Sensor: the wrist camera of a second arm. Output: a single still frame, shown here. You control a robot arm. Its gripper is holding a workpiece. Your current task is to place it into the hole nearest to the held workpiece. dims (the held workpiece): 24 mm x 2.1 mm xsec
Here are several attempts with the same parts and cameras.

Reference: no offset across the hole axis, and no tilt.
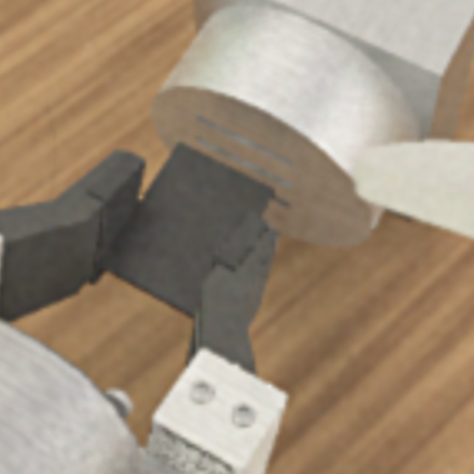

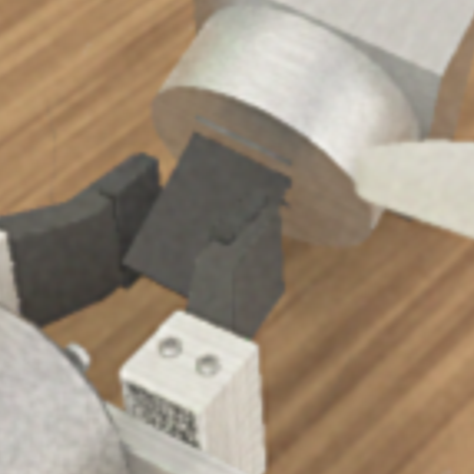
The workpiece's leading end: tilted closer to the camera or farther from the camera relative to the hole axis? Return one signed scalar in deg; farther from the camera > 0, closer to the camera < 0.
-9
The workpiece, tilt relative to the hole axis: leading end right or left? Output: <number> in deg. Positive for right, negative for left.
-4
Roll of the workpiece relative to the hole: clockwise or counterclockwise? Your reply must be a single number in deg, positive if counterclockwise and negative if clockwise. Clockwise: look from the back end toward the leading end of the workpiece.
-4
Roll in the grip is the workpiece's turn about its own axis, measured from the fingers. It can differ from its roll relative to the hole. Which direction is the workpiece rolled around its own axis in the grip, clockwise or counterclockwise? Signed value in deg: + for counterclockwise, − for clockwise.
-20
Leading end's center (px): (243, 155)
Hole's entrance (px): (243, 140)
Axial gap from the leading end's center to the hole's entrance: 3 mm
